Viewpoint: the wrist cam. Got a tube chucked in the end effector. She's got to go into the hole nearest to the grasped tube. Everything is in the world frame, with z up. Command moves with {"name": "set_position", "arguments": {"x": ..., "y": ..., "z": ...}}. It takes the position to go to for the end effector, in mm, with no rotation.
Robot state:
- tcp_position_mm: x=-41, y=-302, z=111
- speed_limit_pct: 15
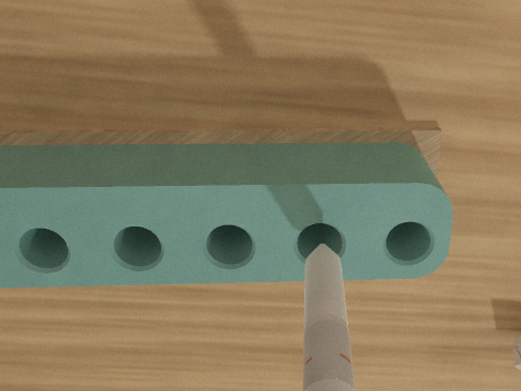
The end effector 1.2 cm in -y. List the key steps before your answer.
Now at x=-41, y=-302, z=111
Move by x=0, y=-12, z=0
x: -41 + 0 = -41
y: -302 - 12 = -314
z: 111 + 0 = 111
Answer: {"name": "set_position", "arguments": {"x": -41, "y": -314, "z": 111}}

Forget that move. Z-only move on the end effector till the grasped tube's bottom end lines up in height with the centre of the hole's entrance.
{"name": "set_position", "arguments": {"x": -41, "y": -302, "z": 109}}
